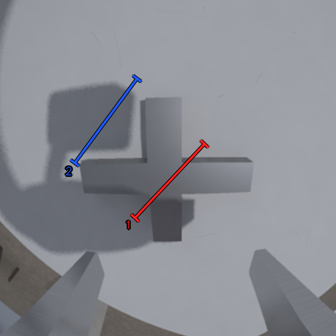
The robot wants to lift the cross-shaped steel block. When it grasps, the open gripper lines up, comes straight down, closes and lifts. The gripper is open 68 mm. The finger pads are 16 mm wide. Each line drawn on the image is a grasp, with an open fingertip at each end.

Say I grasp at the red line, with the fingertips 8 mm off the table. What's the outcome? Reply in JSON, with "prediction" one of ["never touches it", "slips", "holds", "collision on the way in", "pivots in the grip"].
{"prediction": "holds"}
